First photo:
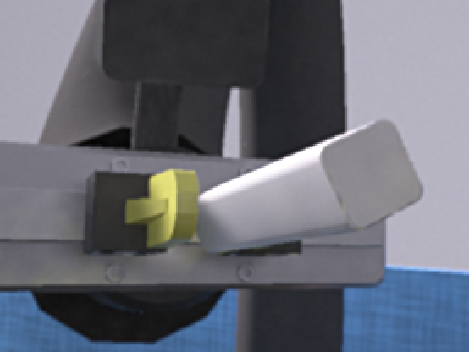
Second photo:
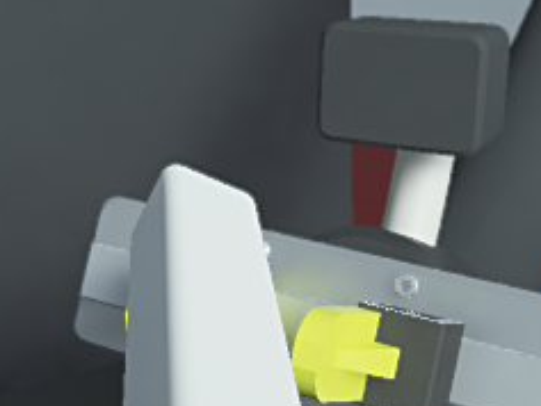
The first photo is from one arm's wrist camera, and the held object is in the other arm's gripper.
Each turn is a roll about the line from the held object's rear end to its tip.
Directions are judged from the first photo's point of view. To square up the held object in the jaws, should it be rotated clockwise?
yes
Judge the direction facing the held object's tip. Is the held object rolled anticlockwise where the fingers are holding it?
yes
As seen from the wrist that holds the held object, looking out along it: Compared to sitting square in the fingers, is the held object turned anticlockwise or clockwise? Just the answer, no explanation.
clockwise
